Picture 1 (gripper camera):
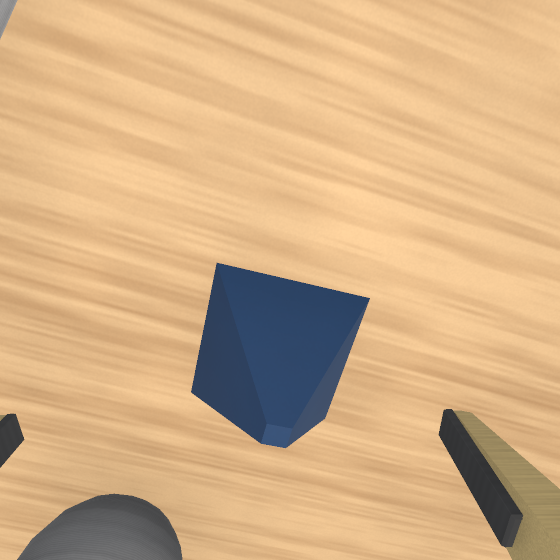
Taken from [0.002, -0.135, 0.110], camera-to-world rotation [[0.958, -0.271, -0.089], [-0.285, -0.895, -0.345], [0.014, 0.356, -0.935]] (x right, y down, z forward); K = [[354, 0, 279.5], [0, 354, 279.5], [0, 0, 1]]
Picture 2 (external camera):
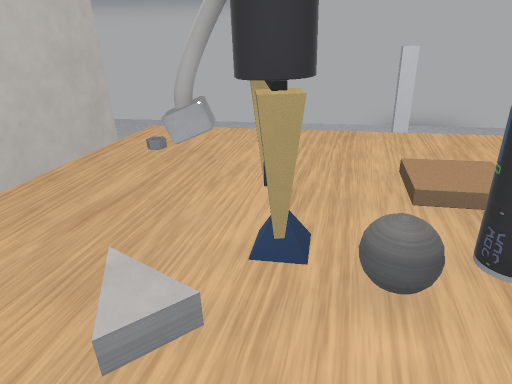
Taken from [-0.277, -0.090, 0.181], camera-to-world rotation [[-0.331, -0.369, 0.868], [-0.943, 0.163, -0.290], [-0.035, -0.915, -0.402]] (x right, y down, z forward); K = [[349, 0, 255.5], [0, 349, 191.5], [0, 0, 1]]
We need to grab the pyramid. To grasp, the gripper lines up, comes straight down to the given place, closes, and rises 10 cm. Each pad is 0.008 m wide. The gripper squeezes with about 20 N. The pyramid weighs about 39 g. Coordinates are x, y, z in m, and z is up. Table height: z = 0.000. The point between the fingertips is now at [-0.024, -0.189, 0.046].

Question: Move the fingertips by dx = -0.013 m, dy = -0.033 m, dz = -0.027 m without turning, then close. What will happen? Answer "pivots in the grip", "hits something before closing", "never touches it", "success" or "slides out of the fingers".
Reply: never touches it

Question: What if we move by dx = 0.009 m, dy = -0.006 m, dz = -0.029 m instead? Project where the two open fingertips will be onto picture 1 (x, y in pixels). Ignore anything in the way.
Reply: [122, 363] and [429, 361]
